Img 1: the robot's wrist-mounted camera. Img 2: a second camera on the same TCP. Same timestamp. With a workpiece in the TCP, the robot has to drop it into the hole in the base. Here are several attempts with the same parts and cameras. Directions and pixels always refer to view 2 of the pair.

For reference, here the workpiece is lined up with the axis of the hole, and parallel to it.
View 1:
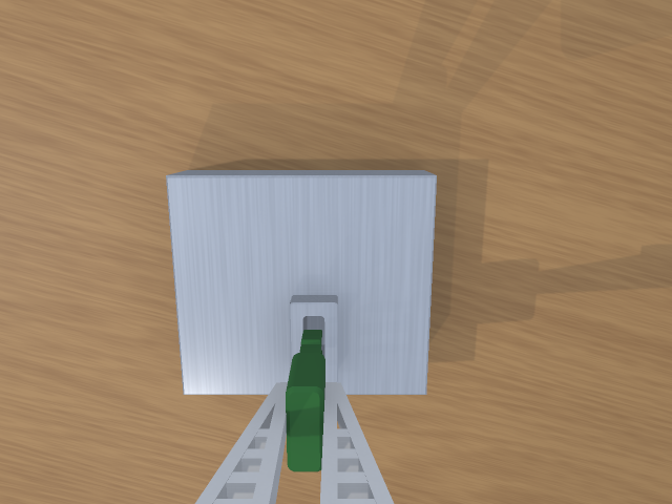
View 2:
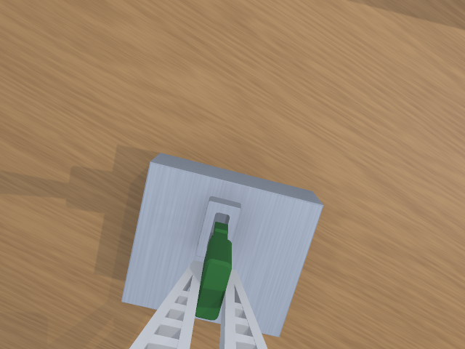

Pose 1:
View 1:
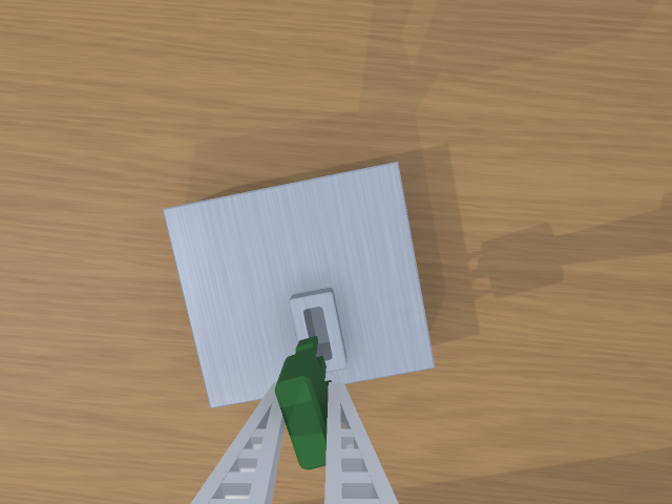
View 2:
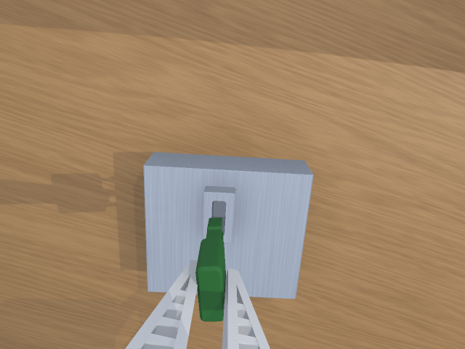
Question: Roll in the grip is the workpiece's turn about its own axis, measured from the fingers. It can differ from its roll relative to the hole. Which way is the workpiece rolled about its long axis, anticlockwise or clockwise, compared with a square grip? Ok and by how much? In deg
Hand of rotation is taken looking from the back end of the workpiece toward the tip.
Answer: Anticlockwise, 17 deg
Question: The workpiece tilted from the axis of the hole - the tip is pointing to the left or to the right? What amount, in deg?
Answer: 0 deg
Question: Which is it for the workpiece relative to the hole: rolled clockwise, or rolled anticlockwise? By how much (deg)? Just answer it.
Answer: Anticlockwise, 6 deg
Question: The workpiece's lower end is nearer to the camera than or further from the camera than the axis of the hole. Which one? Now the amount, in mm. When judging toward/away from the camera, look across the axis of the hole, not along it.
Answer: Nearer, 3.0 mm
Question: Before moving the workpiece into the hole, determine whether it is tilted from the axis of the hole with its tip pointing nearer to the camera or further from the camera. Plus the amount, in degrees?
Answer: 0 deg
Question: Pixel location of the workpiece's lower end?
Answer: (216,234)
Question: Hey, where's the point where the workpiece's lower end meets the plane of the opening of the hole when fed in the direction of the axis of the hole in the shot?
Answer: (218,213)
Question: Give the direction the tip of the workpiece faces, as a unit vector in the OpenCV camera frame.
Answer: [0.01, -0.34, 0.94]
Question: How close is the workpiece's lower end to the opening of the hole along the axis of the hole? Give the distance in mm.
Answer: 21.3 mm

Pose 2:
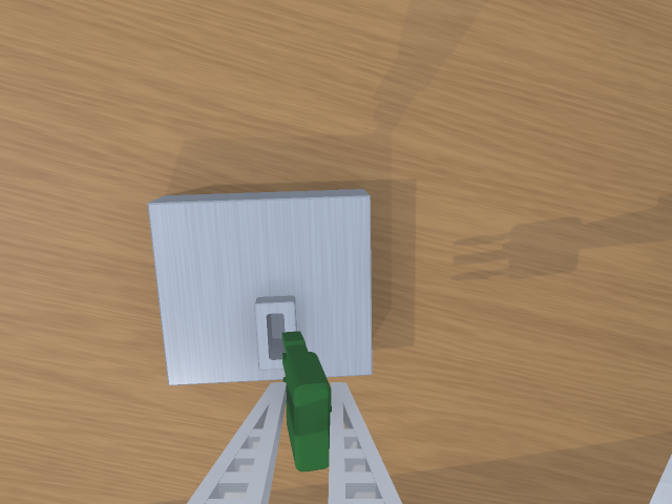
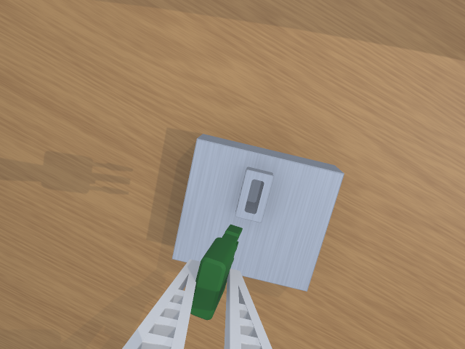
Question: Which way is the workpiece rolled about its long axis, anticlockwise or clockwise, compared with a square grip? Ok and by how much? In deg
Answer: 0 deg
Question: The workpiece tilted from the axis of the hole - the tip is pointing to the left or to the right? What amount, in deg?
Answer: Right, 9 deg
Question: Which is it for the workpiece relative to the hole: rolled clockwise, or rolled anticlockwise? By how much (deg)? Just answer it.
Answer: Clockwise, 2 deg
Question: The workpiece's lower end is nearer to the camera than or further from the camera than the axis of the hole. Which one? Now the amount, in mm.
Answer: Further, 9.7 mm
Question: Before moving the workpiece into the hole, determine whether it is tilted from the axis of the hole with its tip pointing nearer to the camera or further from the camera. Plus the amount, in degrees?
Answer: Further, 1 deg
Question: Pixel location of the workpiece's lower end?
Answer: (231,242)
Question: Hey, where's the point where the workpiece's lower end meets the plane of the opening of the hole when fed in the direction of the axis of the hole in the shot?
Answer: (236,211)
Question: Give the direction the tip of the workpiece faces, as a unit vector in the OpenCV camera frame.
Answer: [0.21, -0.20, 0.96]
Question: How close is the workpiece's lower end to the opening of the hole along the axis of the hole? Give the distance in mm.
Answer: 43.6 mm

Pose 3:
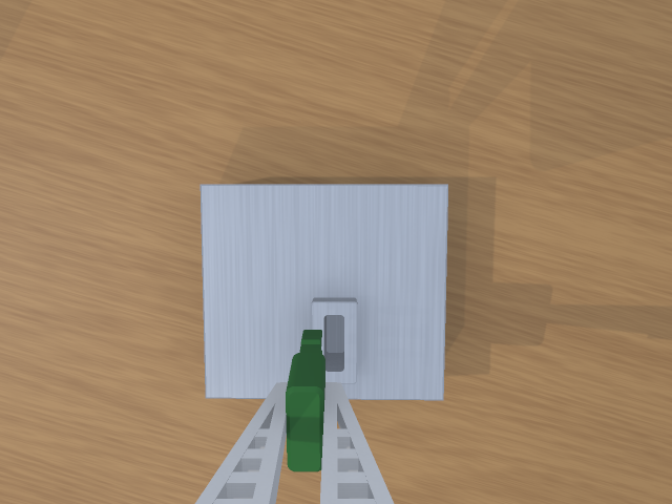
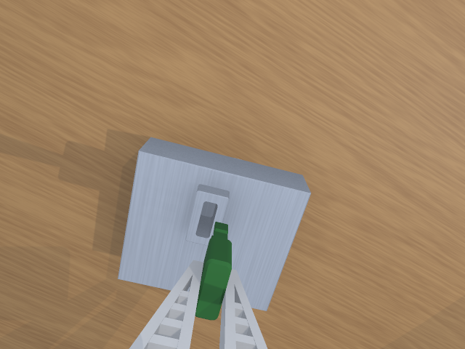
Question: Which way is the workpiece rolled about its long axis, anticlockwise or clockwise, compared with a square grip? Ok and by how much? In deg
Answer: 0 deg
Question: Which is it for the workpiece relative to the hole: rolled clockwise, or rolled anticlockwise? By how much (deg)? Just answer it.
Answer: 0 deg
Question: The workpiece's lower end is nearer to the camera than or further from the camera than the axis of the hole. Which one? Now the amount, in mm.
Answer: Further, 1.1 mm
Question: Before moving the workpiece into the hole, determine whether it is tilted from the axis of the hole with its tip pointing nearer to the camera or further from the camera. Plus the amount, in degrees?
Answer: Further, 8 deg
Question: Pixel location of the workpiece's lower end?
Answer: (217,239)
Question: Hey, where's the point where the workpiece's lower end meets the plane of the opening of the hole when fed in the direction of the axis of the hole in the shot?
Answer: (219,223)
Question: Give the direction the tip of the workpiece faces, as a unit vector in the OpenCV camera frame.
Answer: [0.00, -0.23, 0.97]
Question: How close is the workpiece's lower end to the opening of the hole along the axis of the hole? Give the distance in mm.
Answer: 14.7 mm

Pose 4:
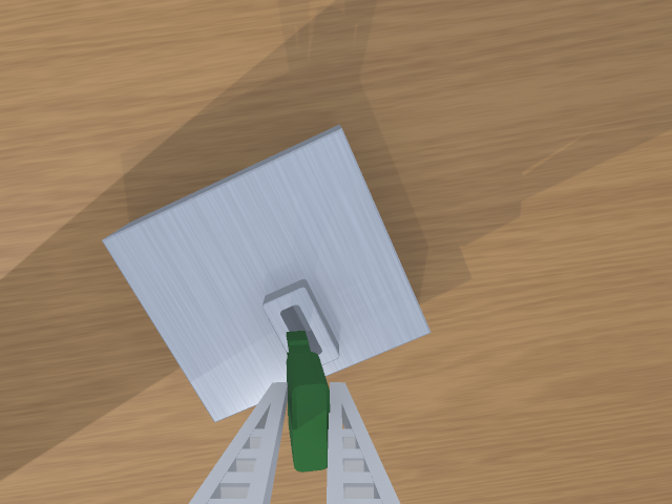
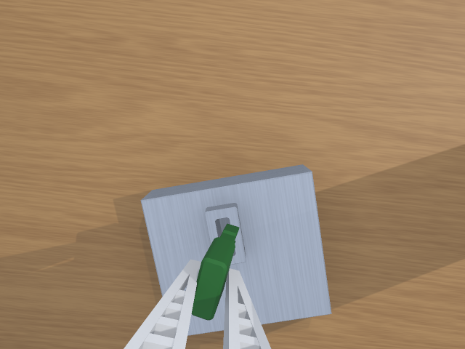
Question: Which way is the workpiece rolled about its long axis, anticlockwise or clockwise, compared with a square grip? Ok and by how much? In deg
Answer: 0 deg
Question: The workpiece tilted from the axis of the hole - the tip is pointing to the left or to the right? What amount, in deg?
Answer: Right, 9 deg
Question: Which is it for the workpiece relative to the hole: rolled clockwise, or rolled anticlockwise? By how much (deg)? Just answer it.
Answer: Clockwise, 24 deg
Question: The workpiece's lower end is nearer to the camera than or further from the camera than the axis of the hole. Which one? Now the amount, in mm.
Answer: Nearer, 2.3 mm
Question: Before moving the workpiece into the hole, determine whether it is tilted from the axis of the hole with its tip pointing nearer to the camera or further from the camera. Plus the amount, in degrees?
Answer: Nearer, 3 deg
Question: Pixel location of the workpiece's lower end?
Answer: (228,242)
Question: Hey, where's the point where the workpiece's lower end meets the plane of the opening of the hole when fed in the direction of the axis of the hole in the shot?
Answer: (229,233)
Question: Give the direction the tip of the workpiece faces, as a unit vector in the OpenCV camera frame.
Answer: [0.16, -0.20, 0.97]
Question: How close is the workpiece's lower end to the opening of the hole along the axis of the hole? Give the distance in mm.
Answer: 11.8 mm

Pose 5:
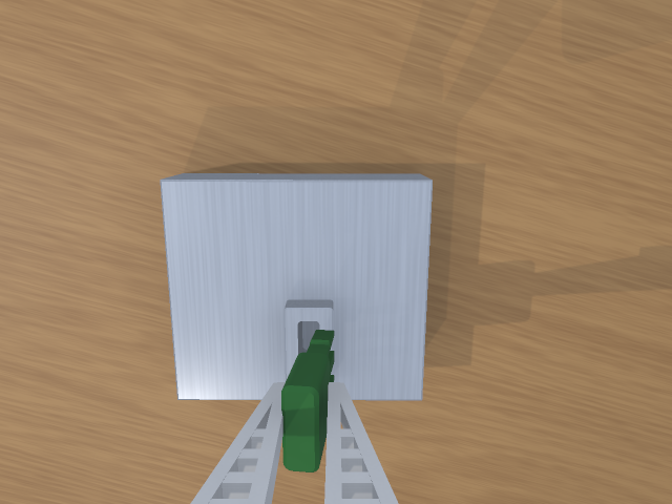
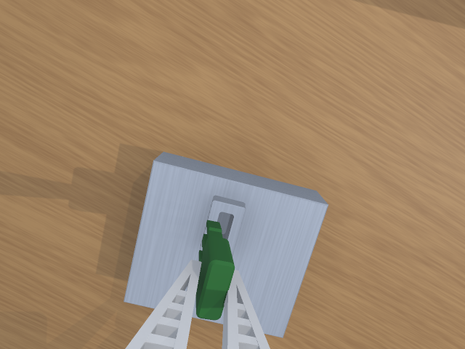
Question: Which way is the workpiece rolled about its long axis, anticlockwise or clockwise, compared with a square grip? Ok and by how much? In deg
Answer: 0 deg
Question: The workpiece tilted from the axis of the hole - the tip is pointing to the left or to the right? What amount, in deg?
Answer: Left, 7 deg
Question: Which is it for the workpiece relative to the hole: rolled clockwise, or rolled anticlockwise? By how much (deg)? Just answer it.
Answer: 0 deg
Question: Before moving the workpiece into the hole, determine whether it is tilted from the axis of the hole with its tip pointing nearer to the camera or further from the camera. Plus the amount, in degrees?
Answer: Nearer, 1 deg
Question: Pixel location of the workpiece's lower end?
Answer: (209,238)
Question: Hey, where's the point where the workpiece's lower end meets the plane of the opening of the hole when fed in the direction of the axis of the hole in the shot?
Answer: (210,232)
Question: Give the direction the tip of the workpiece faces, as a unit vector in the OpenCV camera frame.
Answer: [-0.12, -0.26, 0.96]
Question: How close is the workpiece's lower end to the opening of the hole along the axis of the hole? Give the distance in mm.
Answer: 6.9 mm
